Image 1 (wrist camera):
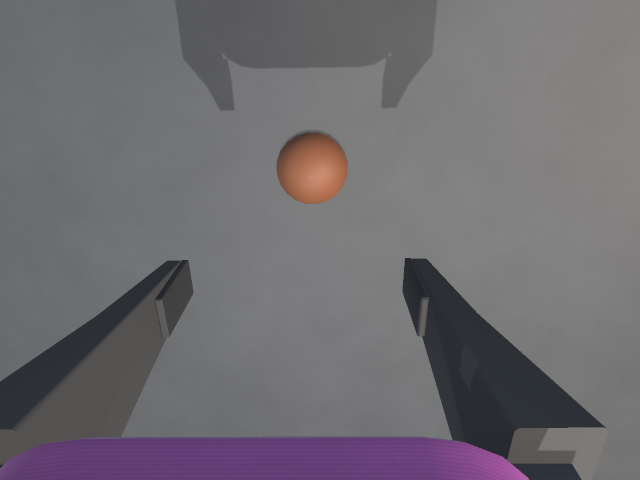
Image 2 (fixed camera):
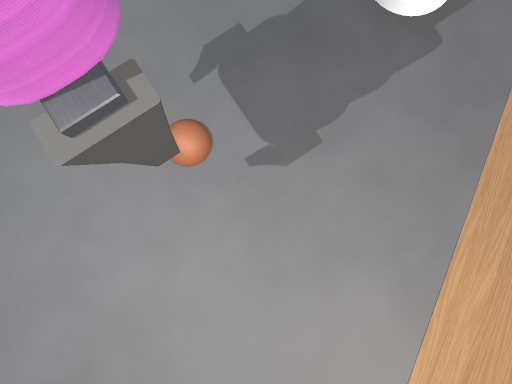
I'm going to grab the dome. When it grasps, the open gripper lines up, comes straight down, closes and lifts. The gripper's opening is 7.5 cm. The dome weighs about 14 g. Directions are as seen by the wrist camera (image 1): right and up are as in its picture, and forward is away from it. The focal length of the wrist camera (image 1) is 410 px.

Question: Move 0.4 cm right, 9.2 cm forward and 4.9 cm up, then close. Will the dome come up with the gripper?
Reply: No

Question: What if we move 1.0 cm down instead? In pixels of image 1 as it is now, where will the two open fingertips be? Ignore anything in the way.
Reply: (191, 305) and (403, 304)

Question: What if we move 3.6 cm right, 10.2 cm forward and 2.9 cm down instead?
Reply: (304, 309) and (429, 309)

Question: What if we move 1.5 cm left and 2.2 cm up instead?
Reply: (148, 214) and (360, 212)

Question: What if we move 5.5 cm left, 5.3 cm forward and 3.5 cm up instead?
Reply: (112, 194) and (266, 193)
